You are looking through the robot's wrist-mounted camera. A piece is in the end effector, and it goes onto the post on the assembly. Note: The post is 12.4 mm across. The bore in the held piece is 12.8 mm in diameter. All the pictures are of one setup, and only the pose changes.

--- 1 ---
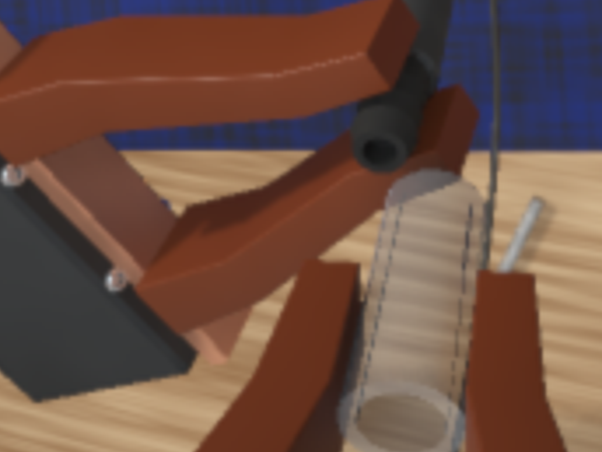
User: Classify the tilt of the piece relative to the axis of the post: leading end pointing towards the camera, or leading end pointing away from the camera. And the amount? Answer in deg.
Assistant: 0°

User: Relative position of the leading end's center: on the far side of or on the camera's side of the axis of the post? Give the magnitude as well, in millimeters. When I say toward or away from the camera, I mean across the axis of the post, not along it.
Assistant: far side, 8.4 mm

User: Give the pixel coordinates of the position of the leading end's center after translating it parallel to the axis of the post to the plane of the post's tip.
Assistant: [437, 200]

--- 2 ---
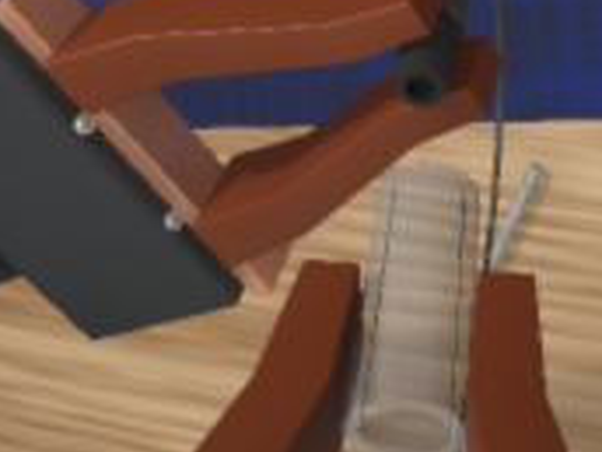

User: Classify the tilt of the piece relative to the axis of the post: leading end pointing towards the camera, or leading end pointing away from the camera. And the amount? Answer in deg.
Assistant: towards, 8°

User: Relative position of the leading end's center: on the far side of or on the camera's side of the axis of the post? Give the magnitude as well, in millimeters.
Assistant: far side, 1.2 mm

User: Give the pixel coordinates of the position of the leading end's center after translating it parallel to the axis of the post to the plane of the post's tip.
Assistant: [442, 96]

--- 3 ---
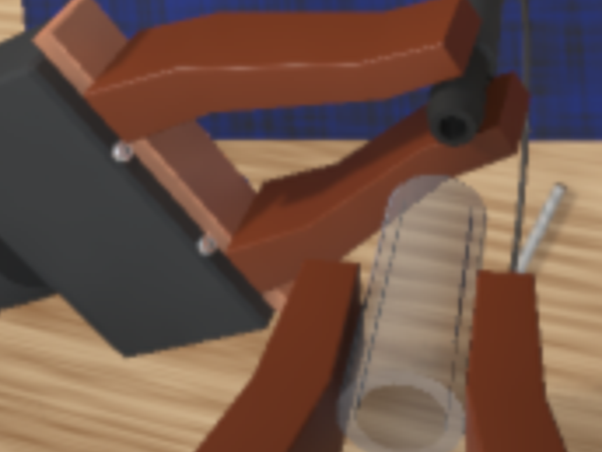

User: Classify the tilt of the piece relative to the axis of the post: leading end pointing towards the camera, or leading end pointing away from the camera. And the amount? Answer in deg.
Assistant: away, 4°

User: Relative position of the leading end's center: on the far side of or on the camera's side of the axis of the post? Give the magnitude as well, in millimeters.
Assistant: camera's side, 2.7 mm

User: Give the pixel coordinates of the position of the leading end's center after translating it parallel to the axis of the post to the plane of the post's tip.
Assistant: [452, 117]
